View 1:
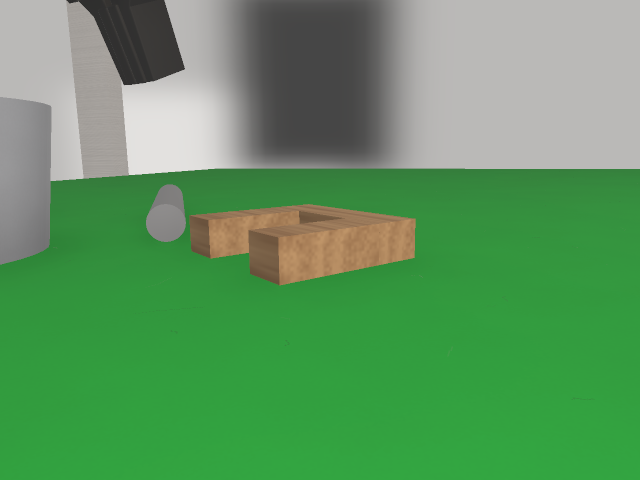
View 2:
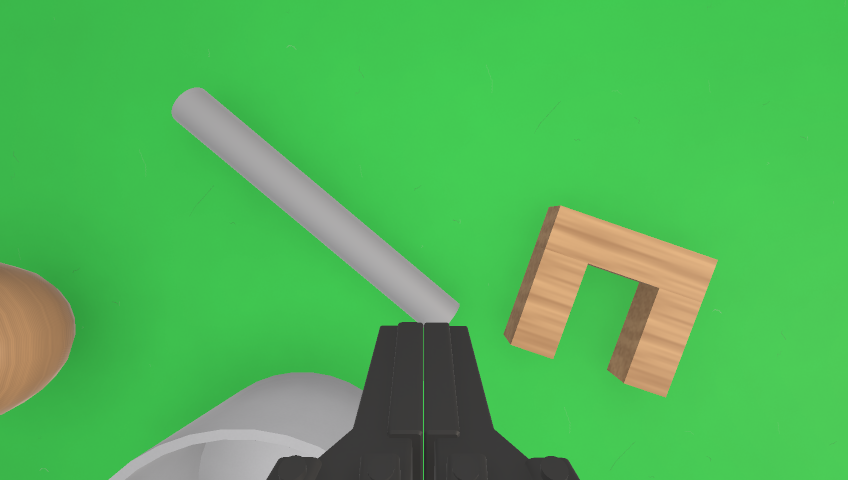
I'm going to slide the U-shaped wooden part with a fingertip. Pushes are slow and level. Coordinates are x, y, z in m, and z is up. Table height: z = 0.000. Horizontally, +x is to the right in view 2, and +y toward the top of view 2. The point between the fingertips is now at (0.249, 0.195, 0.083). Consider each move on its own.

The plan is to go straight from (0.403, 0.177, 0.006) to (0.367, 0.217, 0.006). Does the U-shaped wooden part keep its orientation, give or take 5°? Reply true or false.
false

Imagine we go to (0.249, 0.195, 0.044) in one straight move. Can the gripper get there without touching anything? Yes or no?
Yes

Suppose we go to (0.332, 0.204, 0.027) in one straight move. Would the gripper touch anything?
No
